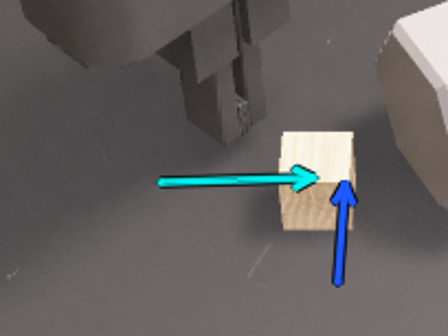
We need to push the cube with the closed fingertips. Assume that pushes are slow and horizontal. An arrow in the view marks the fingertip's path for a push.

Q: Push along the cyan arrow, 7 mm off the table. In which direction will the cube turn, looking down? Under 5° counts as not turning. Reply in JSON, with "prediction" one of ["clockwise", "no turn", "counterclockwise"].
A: {"prediction": "clockwise"}
